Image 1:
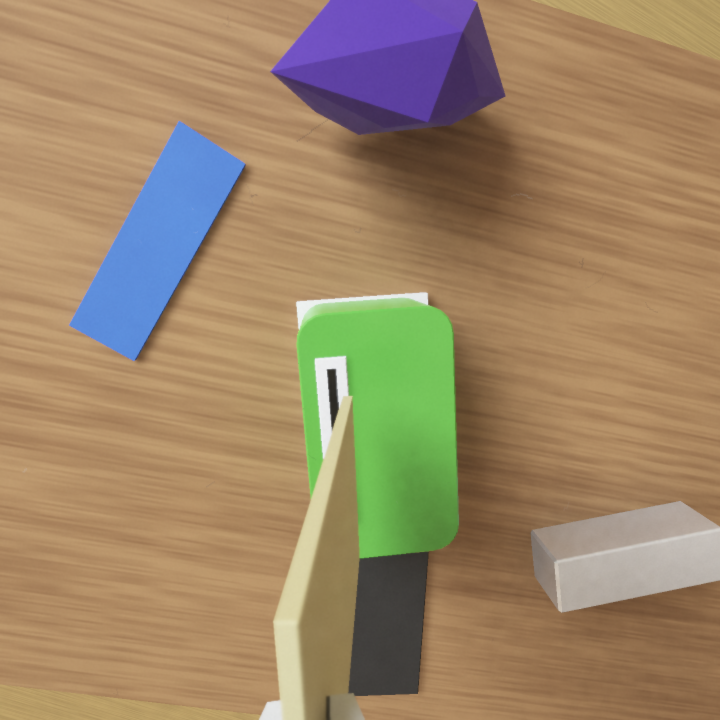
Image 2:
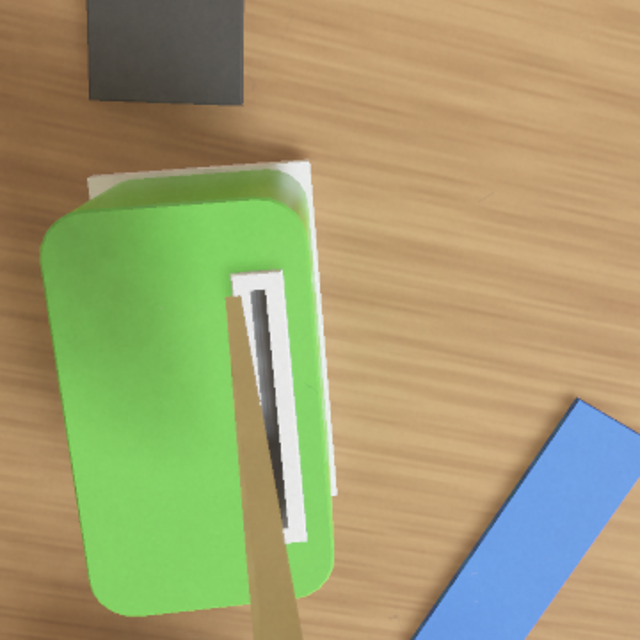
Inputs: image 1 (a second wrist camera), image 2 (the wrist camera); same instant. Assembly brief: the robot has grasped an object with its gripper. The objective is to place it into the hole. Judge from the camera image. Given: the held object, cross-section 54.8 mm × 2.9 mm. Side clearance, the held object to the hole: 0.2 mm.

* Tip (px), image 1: [351, 478]
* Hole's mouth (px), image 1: [337, 444]
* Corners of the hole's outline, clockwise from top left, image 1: [326, 369], [336, 368], [347, 515], [338, 516]
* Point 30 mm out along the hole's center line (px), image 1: [341, 481]
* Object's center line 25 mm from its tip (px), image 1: [345, 519]
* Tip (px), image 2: [243, 434]
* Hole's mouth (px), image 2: [269, 413]
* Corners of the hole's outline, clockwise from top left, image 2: [249, 290], [265, 289], [288, 528], [273, 530]
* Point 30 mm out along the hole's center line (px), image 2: [261, 484]
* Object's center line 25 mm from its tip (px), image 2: [251, 501]
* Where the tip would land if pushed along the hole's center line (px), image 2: [251, 394]
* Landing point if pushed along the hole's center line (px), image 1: [348, 455]

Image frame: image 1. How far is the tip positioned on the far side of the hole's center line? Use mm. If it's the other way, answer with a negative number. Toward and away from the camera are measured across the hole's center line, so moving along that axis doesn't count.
5

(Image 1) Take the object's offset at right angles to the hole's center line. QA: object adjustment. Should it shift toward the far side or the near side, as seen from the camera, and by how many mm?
Near side, 5 mm

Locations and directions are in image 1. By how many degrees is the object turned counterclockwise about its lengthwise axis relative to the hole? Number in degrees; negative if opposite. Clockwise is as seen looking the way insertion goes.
-1

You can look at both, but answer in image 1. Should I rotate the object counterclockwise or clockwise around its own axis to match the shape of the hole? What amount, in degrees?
1° counterclockwise

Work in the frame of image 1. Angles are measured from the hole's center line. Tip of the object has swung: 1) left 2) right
2

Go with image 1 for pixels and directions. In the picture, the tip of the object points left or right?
right

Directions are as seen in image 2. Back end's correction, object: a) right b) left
b

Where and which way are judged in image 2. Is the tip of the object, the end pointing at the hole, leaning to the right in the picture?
No
